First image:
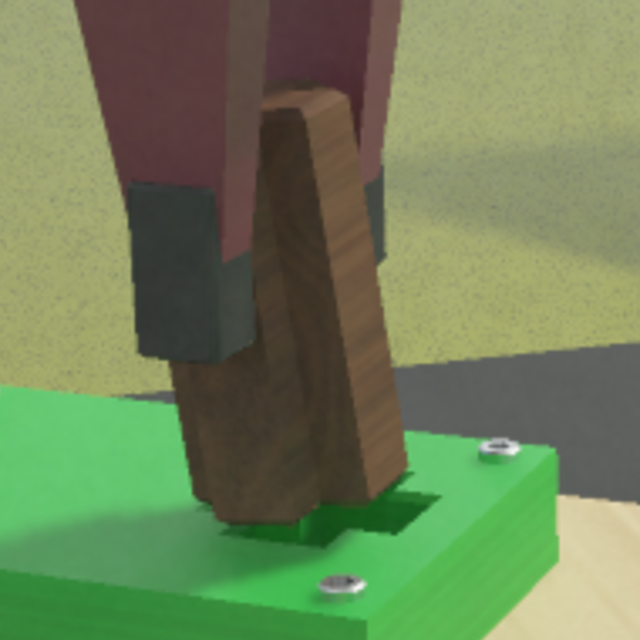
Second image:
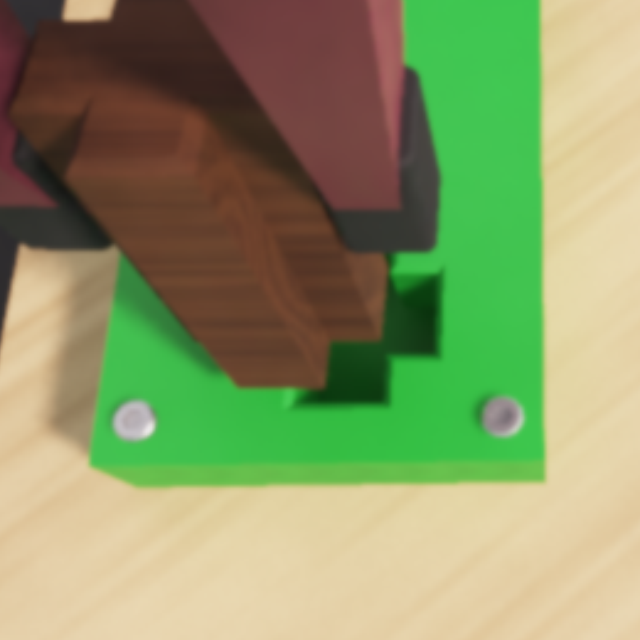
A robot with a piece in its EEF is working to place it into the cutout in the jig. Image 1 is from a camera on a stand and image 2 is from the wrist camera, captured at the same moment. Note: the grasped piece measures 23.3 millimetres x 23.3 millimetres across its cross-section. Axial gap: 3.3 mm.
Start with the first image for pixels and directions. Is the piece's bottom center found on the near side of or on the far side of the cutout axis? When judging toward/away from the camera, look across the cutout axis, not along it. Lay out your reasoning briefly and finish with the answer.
The first image: bottom at (303, 492), cutout at (319, 502)
The second image: bottom at (295, 307), cutout at (343, 312)
Let g be the gap along the axis, d the offset away from the first image's camera, and s the offset to the right in the first image
s ≈ -1.9 mm
In the first image it looks 1.3 mm out along the axis: 0.93 g + 0.36 d = 1.3
In the second image it looks -4.9 mm across the axis (right is positive): 1.0 d - 0.07 s = -4.9
Solving: g = 3.3 mm, d = -5.0 mm
Answer: near side
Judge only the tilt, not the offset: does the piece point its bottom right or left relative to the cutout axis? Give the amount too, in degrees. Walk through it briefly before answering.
Bottom at (303, 492)
30 mm back along its center line: (260, 248)
If it were straight, that would be at (291, 247)
The difference has a component of 30.9 px left
At about 8.76 px/mm, that's 30.9 / 8.76 = 3.5 mm
Its rear end leans asin(3.5 / 30) = 7° that way, so its bottom points right
Answer: right, 7°
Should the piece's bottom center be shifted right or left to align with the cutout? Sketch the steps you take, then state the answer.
Bottom at (303, 492), cutout at (319, 502)
Gap along the axis ≈ 3.3 mm
Pushed straight in, it lands at (304, 518)
Its miss has a component of 16.2 px left
Scale that way ≈ 8.45 px/mm
Offset = 16.2 / 8.45 = 1.9 mm
Answer: right
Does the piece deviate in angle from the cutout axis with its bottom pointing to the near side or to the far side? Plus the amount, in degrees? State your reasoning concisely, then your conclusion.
If it were straight, the piece would be seen about 69° from end-on
It's seen about 71° from end-on
Its rear end leans 71 - 69 = 2° to the far side, so its bottom points to the near side
Answer: near side, 2°
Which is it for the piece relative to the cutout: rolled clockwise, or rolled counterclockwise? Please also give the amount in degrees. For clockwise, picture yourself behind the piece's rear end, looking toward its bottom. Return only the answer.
clockwise, 1°
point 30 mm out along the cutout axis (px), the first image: (308, 262)
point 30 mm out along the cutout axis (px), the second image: (285, 212)
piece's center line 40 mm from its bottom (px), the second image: (182, 110)
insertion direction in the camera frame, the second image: [-0.01, 0.34, 0.94]
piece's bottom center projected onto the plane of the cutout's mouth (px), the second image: (301, 316)
